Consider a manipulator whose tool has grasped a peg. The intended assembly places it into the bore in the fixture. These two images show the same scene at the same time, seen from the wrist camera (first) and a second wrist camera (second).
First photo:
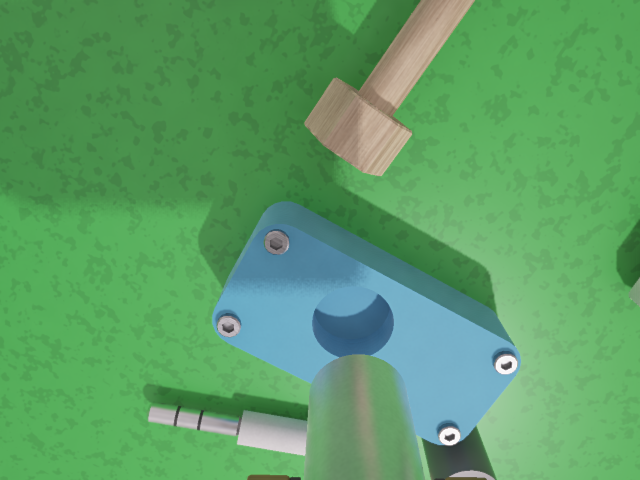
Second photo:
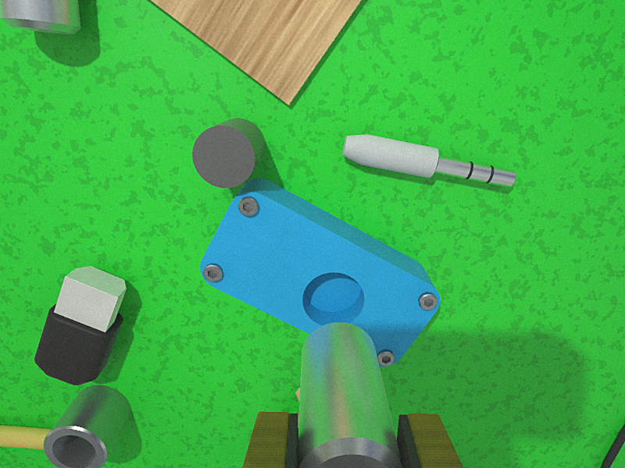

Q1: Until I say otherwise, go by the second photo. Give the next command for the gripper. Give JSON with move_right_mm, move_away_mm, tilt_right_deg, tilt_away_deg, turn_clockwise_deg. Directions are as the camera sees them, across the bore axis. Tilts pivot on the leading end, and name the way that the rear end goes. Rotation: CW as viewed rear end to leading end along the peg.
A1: {"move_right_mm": -0.2, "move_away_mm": 0.3, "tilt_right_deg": 0, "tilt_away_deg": 0, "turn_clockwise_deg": 0}
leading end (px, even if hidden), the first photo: (357, 391)
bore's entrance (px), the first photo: (352, 323)
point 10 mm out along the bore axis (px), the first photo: (354, 342)
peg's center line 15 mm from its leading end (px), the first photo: (360, 437)
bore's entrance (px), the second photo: (333, 300)
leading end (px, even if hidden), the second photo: (338, 350)
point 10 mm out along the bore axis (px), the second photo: (334, 315)
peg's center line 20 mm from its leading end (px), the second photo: (342, 399)
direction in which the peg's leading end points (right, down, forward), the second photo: [0.00, -0.34, 0.94]
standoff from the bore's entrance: 30 mm
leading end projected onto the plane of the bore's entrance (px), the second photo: (333, 299)
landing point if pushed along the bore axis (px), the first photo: (352, 324)
